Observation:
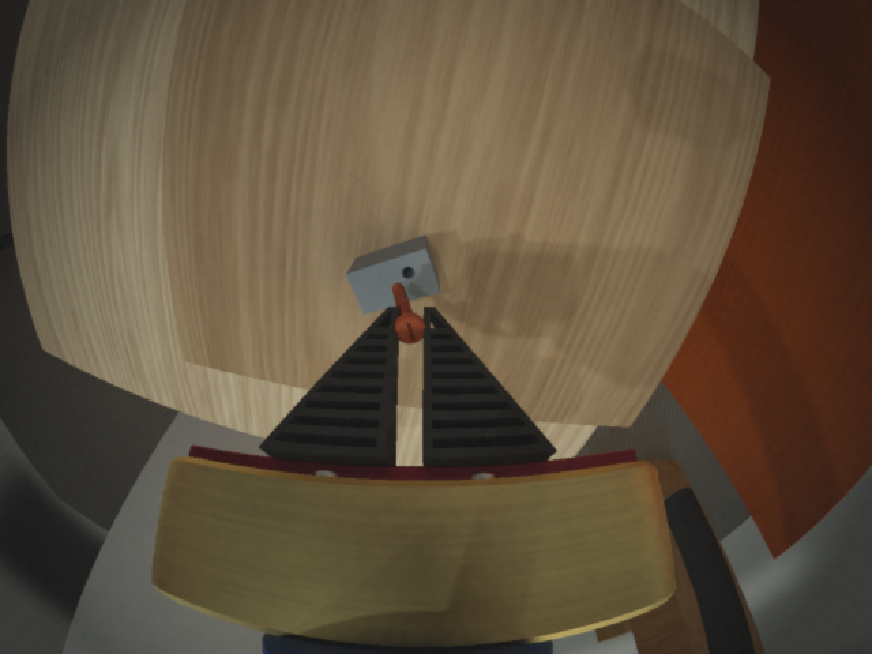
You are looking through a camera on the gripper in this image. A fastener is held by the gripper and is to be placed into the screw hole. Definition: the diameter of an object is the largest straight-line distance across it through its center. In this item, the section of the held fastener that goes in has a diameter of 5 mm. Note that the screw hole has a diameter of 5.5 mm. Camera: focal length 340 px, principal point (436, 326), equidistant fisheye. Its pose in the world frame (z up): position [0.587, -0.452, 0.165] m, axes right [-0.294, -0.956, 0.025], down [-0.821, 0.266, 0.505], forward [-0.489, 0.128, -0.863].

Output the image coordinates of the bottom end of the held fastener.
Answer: (397, 287)
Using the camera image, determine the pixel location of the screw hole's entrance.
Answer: (408, 273)
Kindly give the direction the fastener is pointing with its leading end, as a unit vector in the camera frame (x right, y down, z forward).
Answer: [-0.21, -0.49, 0.85]
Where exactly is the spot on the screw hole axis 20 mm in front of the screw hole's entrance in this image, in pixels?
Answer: (405, 291)
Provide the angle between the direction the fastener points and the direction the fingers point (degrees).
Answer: 25
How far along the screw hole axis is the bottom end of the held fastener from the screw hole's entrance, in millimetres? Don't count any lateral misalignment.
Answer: 17.2 mm
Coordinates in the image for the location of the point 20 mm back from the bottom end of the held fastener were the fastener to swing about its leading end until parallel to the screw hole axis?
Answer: (393, 311)
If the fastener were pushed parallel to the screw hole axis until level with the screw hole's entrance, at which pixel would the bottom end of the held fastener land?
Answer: (400, 272)
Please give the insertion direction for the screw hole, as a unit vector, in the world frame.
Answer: [0.00, 0.00, -1.00]
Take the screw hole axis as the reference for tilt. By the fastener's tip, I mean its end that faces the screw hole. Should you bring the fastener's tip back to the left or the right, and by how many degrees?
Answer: The right, 11°
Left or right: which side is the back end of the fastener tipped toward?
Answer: Right
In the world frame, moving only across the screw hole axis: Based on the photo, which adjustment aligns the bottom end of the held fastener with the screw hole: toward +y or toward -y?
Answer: -y
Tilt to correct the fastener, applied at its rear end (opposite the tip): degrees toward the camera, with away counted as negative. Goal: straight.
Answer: -3°
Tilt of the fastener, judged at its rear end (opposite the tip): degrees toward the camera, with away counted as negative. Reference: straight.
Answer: 3°
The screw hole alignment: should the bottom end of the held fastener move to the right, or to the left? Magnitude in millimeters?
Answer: 3.3 mm right
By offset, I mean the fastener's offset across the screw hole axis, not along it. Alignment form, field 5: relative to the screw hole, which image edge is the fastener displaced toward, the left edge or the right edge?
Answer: Left edge
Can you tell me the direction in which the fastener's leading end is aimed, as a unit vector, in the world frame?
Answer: [0.05, 0.18, -0.98]
